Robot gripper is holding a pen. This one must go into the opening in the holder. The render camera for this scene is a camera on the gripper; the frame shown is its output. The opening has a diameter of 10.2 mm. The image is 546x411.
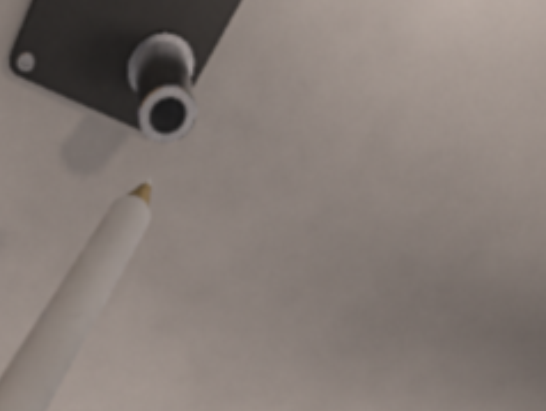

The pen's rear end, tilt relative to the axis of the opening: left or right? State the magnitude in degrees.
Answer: left, 13.4°
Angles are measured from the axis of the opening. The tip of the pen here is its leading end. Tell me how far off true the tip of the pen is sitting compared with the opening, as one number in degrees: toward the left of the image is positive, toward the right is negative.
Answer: -13.4°
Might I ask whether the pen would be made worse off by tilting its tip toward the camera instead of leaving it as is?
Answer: No
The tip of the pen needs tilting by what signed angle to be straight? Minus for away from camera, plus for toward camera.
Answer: +4.7°
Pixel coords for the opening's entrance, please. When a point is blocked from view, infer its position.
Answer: (167, 115)
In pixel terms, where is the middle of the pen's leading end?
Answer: (150, 180)
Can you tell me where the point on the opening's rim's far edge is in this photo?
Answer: (169, 133)
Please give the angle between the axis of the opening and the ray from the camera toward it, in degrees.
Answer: 19.2°
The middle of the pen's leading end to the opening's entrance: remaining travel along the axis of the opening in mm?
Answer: 43 mm
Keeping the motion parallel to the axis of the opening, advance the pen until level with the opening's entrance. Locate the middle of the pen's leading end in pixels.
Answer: (144, 118)
